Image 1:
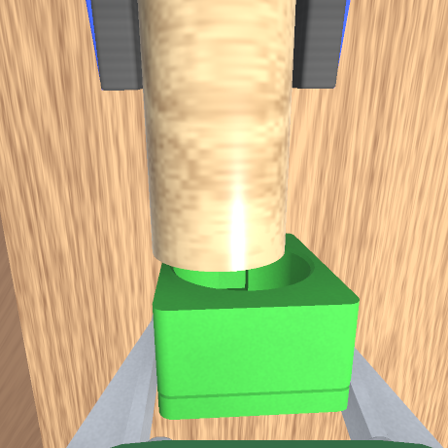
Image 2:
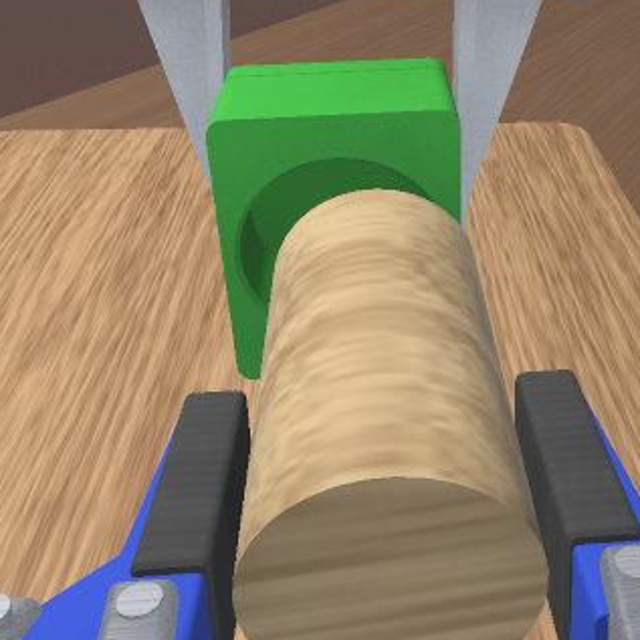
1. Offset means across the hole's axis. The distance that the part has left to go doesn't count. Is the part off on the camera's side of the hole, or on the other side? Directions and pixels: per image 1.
the other side
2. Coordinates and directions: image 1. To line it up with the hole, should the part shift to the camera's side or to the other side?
the camera's side
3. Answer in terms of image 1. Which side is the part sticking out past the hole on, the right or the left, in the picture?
left
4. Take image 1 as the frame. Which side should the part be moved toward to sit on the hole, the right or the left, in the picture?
right
